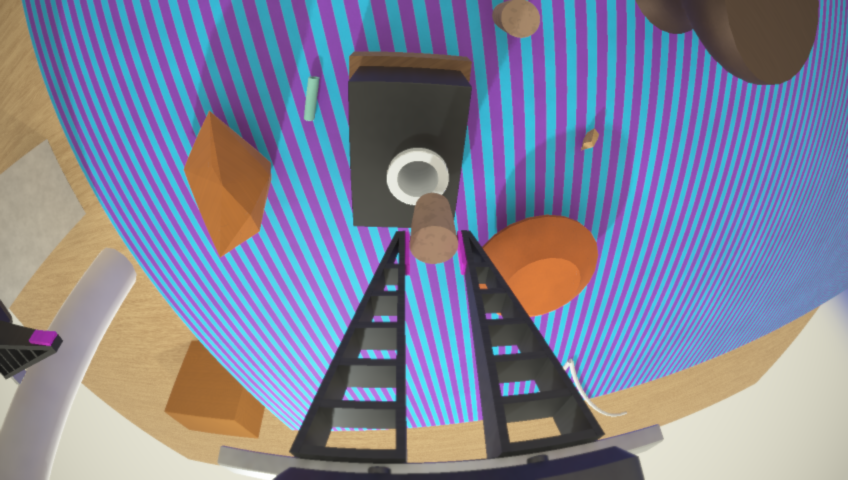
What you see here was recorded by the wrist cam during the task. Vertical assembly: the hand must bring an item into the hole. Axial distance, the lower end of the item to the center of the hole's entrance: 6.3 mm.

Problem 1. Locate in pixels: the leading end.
(432, 207)
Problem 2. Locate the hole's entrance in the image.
(417, 179)
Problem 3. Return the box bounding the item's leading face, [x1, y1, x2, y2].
[415, 192, 449, 221]
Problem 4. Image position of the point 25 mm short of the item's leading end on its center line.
(433, 240)
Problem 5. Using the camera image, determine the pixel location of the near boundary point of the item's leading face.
(431, 192)
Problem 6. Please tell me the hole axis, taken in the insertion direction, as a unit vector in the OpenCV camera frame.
[-0.04, -0.62, 0.78]
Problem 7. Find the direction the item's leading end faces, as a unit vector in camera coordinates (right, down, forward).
[0.00, -0.62, 0.78]
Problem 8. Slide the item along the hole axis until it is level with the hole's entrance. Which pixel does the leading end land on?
(431, 200)
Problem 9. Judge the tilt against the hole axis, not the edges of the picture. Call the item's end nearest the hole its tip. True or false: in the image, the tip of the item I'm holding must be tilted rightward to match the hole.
False
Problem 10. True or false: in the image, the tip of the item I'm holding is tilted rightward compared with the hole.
True
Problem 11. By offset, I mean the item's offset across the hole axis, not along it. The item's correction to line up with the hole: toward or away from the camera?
Toward
